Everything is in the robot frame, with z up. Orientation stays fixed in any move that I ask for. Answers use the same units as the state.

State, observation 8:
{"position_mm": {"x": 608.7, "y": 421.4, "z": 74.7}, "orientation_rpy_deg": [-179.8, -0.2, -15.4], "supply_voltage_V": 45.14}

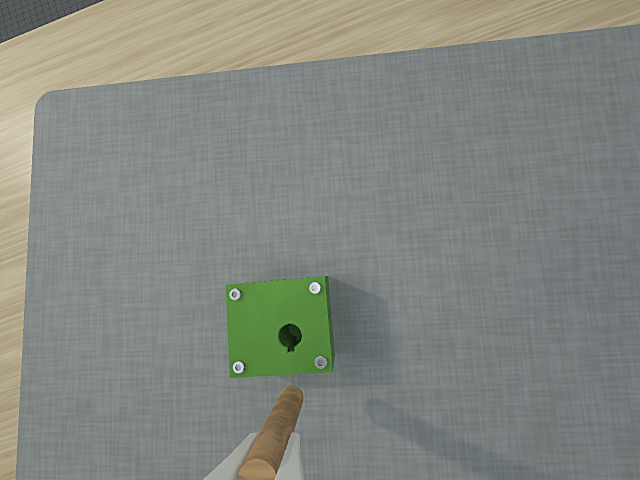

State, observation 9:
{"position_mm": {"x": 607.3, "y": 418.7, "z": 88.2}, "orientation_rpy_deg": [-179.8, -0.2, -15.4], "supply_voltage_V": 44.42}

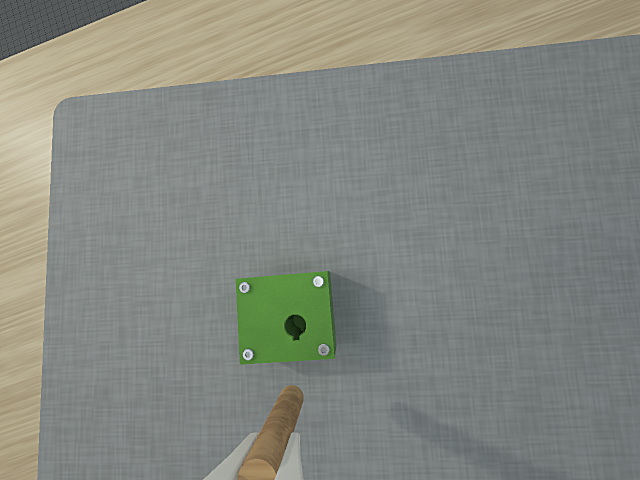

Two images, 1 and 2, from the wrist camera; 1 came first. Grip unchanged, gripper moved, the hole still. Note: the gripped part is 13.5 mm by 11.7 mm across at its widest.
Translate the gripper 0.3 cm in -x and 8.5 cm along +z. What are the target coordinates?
{"x": 604.3, "y": 418.7, "z": 173.2}
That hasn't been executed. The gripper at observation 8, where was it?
{"x": 608.7, "y": 421.4, "z": 74.7}
